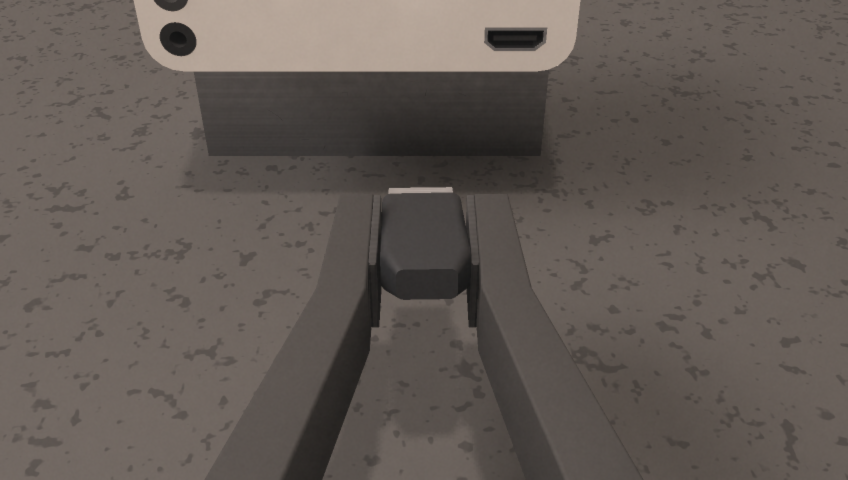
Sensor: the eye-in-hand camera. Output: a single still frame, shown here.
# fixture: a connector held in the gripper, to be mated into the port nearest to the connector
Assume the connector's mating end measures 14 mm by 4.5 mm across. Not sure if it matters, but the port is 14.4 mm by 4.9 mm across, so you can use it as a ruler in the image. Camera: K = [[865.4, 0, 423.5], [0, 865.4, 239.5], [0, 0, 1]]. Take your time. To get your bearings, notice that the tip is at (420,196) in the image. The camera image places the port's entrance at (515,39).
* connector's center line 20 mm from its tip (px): (423,232)
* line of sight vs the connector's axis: 21 degrees
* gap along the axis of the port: 50.5 mm
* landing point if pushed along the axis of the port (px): (421,88)
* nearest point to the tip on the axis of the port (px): (535,141)
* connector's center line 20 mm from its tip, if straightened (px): (420,252)

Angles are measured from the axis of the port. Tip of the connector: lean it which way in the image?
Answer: Right

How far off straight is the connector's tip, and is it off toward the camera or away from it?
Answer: 14°, away from the camera

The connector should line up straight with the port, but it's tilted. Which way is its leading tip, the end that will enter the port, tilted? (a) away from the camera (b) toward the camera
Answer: a

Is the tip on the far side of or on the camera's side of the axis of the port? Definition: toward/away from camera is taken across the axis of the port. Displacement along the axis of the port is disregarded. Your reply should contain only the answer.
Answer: far side

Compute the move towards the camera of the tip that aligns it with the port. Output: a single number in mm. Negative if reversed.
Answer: 11.5
